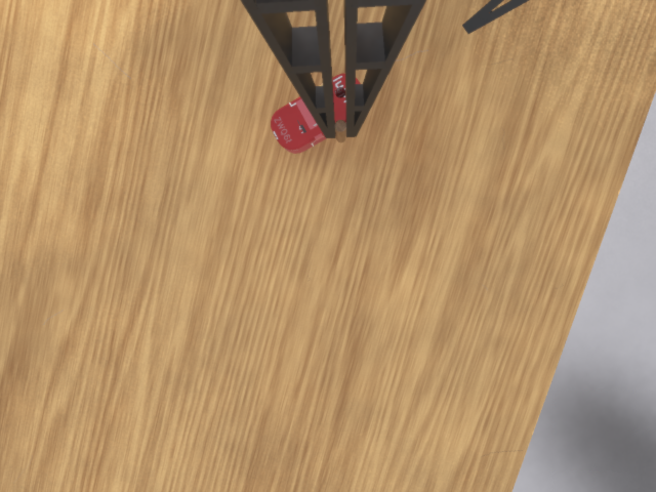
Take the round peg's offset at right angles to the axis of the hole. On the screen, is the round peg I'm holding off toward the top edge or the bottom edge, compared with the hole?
bottom
